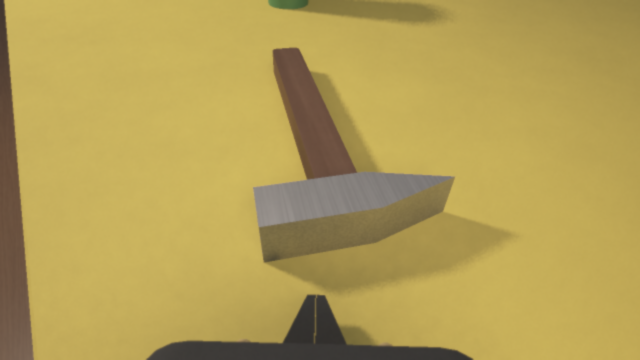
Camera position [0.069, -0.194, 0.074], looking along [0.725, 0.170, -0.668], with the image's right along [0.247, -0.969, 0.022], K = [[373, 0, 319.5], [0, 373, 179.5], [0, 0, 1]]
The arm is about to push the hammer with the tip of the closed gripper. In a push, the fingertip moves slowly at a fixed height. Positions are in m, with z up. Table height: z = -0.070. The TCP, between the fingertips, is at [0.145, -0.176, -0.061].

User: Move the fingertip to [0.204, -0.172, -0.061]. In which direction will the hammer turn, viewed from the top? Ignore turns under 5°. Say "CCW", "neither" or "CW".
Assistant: neither

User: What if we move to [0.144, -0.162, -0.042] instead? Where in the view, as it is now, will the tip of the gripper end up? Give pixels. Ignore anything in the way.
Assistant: [280, 267]

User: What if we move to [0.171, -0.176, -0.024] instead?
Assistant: [334, 190]
